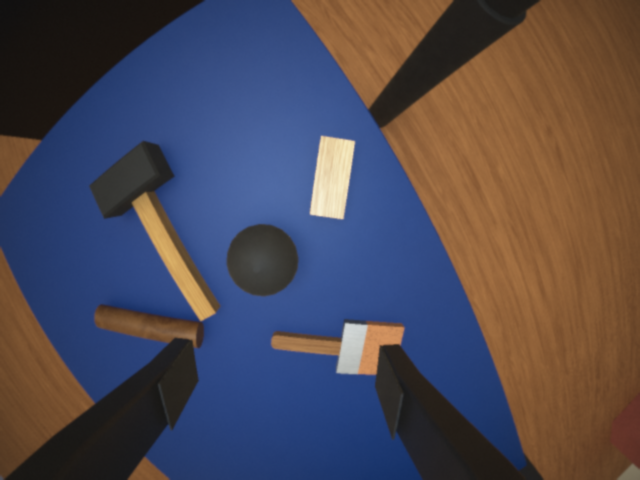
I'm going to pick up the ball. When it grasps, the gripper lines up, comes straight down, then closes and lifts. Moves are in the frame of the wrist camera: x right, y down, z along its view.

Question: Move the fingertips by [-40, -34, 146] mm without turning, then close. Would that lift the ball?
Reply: No.

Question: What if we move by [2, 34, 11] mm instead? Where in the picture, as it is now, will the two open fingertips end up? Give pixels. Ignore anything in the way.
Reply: [213, 411] and [373, 416]

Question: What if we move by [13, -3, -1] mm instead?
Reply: [220, 358] and [405, 360]

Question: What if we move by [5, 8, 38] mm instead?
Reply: [228, 350] and [374, 353]

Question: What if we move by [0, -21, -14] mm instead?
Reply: [179, 326] and [384, 333]
